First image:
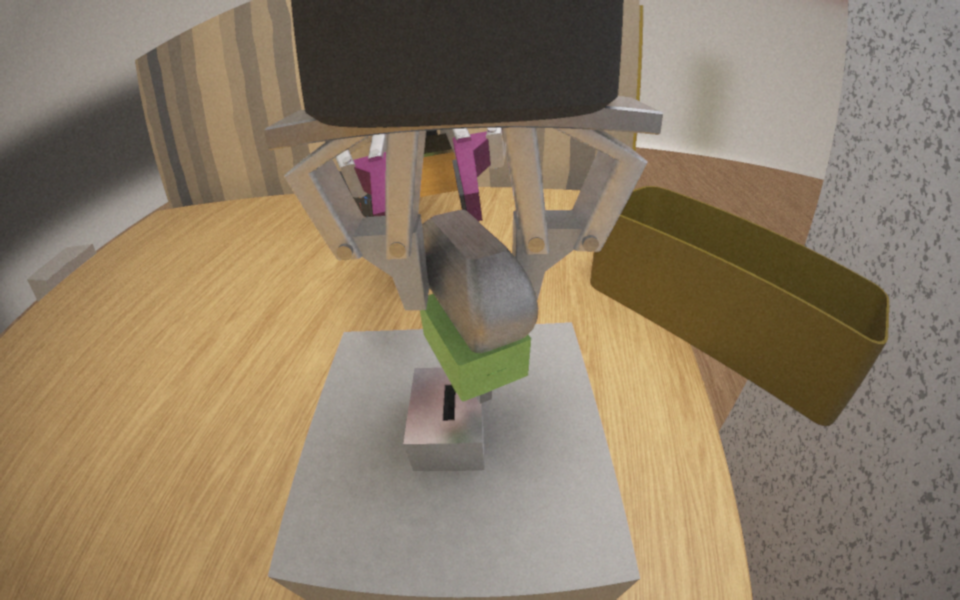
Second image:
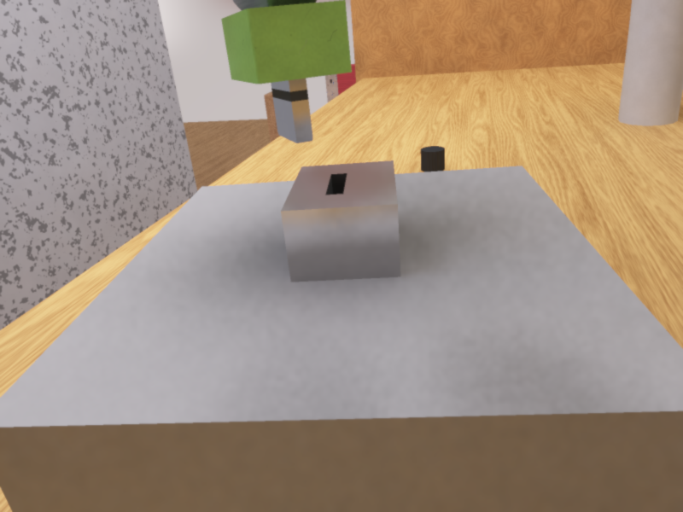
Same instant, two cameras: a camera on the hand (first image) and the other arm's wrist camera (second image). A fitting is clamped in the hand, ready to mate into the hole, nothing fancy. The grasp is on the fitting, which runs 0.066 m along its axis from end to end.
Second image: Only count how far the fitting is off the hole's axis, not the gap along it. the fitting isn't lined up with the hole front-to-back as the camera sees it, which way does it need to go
forward, toward the camera

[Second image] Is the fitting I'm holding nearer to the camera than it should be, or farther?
It's farther than it should be.

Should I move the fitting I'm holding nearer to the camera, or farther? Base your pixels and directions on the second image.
I should move it nearer.

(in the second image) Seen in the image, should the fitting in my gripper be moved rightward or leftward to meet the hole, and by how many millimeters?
Rightward, 11 mm

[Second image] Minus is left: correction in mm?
11 mm

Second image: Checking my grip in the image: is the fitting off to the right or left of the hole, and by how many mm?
Left, 11 mm

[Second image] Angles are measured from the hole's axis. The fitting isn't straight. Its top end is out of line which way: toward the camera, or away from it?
away

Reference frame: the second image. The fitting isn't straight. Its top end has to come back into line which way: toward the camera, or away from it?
toward

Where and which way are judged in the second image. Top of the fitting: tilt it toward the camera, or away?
Toward
